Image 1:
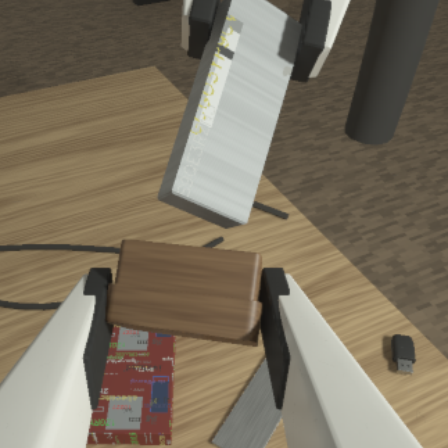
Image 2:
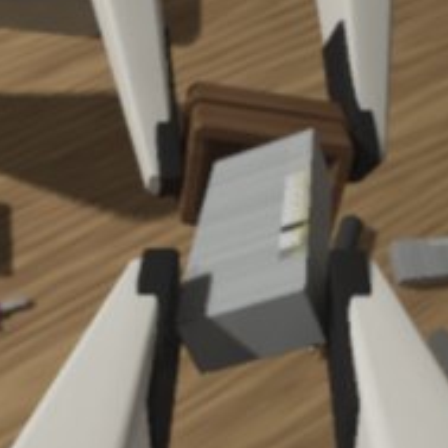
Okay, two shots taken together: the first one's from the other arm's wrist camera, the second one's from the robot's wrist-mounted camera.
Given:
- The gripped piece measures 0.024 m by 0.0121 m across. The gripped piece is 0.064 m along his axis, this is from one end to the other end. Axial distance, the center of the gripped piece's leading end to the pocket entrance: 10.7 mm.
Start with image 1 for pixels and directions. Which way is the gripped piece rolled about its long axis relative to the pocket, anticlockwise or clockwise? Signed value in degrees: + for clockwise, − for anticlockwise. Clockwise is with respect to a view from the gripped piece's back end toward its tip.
-33
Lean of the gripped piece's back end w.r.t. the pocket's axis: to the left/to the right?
Right
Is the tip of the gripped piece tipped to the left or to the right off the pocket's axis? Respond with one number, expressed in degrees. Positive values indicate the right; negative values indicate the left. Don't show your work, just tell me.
-9
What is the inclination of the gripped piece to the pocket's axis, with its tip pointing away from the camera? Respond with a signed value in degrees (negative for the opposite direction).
1
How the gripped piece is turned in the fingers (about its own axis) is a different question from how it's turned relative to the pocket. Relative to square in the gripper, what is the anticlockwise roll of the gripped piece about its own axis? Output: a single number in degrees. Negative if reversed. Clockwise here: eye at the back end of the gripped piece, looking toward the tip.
22
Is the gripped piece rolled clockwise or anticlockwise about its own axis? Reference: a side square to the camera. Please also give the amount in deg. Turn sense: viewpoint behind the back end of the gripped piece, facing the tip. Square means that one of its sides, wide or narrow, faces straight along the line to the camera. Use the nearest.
21° anticlockwise
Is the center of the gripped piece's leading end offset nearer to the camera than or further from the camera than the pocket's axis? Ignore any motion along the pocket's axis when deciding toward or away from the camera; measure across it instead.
Nearer
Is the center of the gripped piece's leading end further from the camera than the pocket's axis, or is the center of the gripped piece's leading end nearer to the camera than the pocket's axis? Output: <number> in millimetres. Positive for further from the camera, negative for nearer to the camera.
-11
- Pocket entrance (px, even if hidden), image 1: (196, 256)
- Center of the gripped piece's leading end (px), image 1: (200, 212)
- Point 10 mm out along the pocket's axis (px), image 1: (200, 225)
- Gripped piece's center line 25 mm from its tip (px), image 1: (225, 132)
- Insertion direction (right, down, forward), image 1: [-0.14, 0.98, -0.14]
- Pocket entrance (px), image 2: (265, 187)
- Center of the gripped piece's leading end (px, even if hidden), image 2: (272, 167)
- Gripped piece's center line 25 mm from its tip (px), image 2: (265, 220)
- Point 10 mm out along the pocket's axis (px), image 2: (268, 206)
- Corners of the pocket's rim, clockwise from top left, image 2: (212, 146), (331, 163), (314, 225), (201, 210)
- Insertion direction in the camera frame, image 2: [-0.06, -0.58, 0.81]
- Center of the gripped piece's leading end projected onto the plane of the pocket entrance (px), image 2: (268, 147)
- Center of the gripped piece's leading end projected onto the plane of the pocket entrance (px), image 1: (195, 248)
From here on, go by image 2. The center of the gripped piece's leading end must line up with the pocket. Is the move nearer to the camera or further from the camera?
Further
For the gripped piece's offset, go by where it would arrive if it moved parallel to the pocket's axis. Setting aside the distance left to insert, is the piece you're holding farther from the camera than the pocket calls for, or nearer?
Nearer
